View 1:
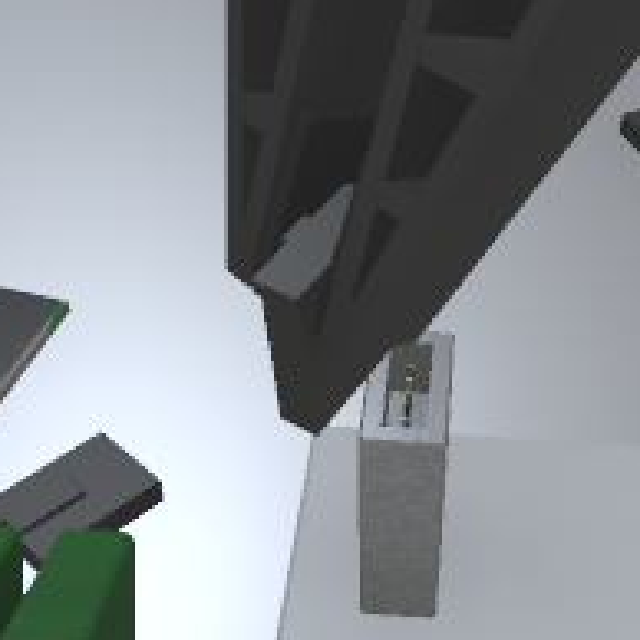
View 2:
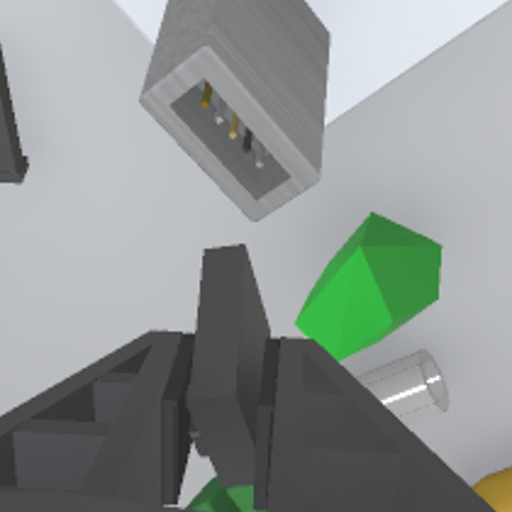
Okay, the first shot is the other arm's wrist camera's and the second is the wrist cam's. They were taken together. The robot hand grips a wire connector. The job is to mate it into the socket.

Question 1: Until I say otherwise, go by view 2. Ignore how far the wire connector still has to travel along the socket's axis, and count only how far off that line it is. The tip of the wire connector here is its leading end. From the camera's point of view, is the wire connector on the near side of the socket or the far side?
The far side.

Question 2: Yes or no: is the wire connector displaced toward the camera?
No

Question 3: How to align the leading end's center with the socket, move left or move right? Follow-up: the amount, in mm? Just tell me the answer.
3.6 mm left

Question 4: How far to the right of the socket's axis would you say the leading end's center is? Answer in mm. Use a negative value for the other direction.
3.6

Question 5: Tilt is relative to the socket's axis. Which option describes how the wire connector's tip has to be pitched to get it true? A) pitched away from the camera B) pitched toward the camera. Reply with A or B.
A

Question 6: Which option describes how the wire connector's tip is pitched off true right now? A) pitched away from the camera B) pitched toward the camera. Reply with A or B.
B

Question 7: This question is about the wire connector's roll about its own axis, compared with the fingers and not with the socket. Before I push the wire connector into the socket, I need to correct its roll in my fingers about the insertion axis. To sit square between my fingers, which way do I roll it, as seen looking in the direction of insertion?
Clockwise

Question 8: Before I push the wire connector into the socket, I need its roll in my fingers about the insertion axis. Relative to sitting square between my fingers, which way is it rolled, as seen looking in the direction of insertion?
Counterclockwise

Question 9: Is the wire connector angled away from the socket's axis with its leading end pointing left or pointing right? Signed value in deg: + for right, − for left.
-3

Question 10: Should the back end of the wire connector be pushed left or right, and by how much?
Left, 3°

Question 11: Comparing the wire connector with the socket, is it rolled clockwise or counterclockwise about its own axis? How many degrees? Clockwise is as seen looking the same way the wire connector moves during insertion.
28° clockwise
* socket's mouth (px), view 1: (408, 383)
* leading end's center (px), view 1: (337, 384)
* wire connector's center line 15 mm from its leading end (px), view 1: (328, 294)
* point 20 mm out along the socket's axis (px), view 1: (412, 259)
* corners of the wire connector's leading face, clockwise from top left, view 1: (356, 334), (391, 350), (317, 438), (281, 420)
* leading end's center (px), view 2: (239, 290)
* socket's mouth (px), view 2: (231, 142)
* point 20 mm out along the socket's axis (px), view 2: (213, 248)
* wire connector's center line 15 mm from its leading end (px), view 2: (232, 386)
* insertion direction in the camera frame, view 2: [0.10, -0.78, 0.62]
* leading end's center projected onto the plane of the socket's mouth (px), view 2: (246, 239)
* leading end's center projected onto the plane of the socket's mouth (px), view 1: (338, 445)
